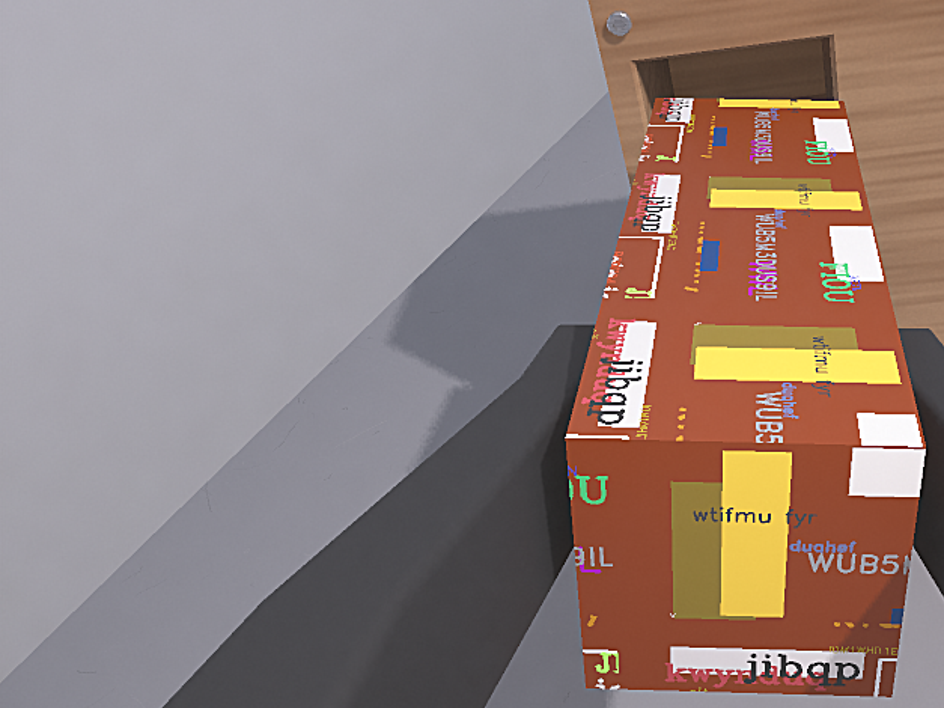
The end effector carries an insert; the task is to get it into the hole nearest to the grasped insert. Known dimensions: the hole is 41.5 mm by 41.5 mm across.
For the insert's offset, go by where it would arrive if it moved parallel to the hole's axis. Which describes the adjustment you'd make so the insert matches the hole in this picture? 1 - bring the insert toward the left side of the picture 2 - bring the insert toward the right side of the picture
1

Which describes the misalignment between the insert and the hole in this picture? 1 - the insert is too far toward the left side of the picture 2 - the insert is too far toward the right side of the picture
2

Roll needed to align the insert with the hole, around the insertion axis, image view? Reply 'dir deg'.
ccw 8

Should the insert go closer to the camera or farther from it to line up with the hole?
Closer

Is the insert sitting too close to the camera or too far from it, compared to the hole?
Too far

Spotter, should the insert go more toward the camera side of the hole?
Yes

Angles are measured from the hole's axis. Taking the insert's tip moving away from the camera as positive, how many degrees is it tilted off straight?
10°

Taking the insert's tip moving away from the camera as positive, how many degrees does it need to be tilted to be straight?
-10°

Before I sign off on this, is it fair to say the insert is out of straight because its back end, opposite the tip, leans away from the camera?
No
